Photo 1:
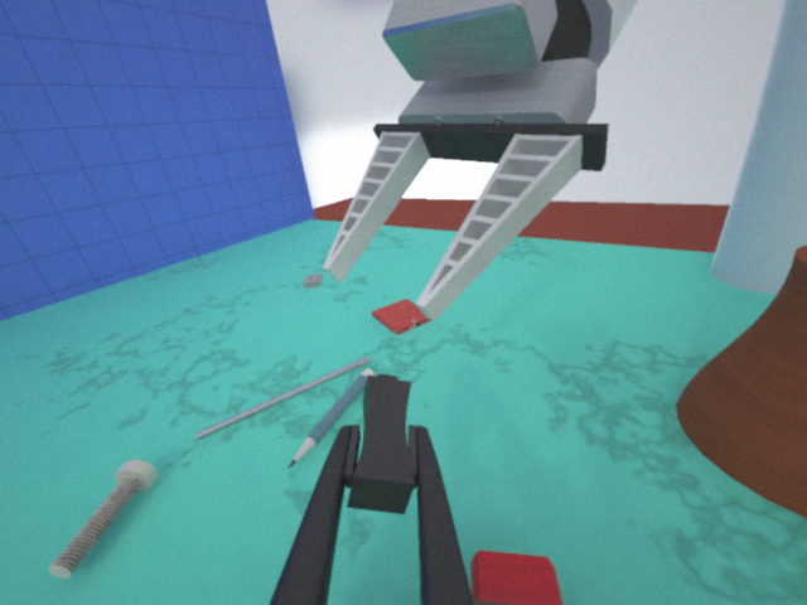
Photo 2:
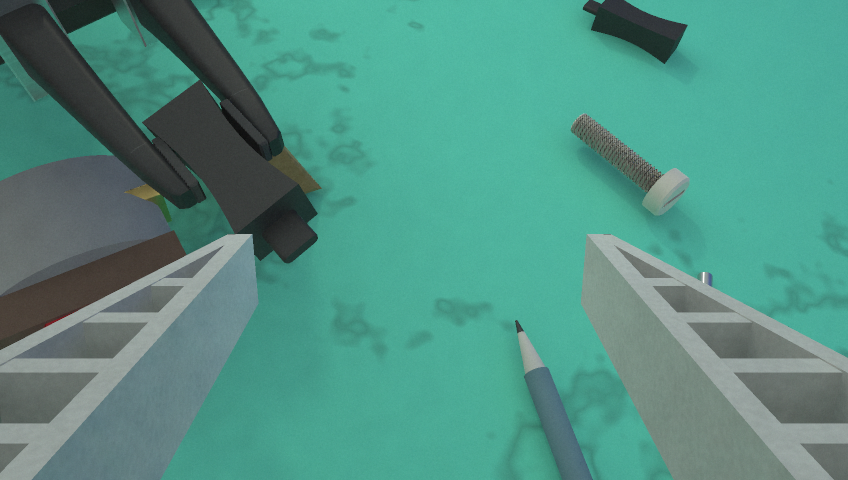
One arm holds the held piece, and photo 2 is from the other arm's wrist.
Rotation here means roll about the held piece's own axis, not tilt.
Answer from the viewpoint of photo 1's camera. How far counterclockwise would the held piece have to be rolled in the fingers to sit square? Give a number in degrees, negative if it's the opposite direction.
+11
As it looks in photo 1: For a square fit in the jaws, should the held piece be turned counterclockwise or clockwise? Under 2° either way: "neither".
Counterclockwise
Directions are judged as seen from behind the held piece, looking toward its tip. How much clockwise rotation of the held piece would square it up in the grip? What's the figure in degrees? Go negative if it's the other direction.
-11
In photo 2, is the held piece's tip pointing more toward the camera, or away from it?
Toward
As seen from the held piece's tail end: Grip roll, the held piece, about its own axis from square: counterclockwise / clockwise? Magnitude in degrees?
Clockwise, 11°
